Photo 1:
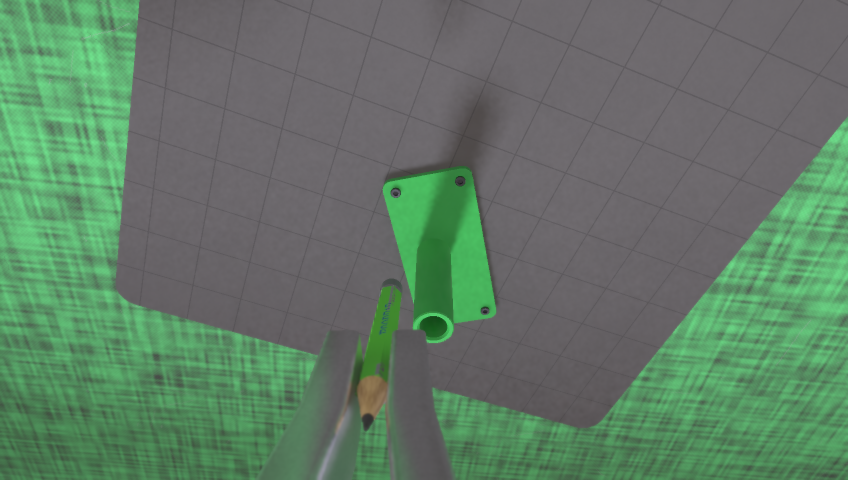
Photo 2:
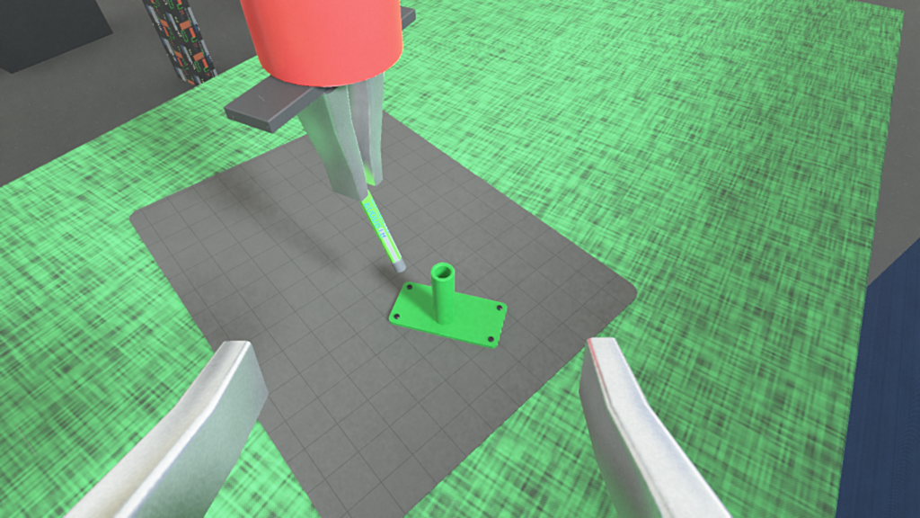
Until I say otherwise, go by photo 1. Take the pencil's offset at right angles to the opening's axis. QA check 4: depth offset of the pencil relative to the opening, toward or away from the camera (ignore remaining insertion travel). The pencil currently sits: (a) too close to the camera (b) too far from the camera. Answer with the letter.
a
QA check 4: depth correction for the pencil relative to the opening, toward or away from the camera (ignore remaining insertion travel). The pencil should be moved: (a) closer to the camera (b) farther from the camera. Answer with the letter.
b
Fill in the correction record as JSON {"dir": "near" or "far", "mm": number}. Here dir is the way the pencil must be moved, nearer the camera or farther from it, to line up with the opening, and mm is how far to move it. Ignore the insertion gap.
{"dir": "far", "mm": 22}
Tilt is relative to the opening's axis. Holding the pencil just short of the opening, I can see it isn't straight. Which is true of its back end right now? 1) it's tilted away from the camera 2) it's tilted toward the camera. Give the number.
2
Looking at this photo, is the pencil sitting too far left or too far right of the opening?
It's sitting too far left.
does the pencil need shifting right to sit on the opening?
yes
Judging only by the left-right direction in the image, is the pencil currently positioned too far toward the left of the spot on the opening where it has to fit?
Yes
